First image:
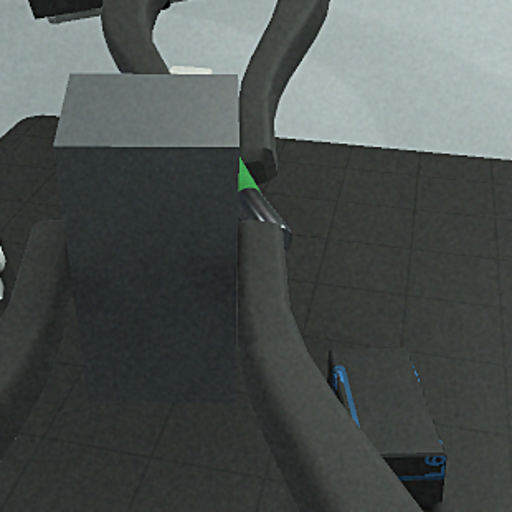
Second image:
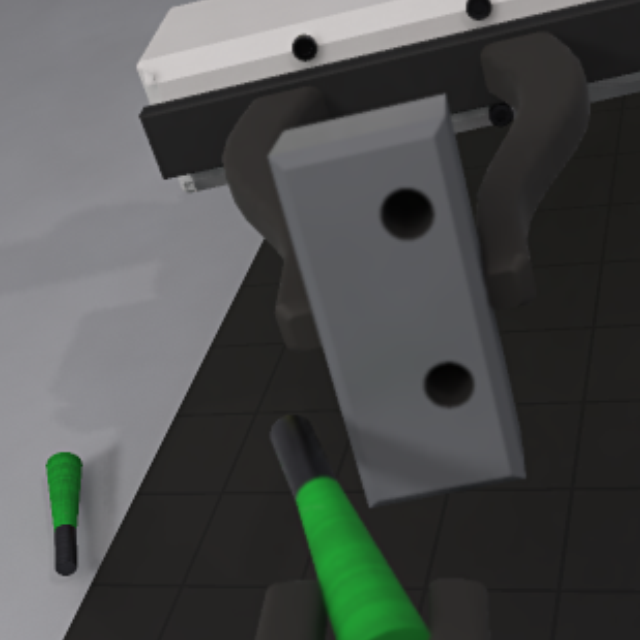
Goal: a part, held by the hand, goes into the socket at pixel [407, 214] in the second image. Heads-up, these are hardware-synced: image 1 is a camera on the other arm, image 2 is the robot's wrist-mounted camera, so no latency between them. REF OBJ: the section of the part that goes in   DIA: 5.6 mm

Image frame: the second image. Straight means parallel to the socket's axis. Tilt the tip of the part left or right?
Right
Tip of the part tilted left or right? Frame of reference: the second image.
Left
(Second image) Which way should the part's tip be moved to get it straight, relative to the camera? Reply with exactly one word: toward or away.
away
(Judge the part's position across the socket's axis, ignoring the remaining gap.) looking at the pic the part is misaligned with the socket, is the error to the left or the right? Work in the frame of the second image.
to the left
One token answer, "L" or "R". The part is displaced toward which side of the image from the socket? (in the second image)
L
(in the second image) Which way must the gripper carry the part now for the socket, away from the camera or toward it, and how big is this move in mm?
Toward the camera, 31 mm.
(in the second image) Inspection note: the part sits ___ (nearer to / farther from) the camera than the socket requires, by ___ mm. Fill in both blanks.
Farther from, 31 mm
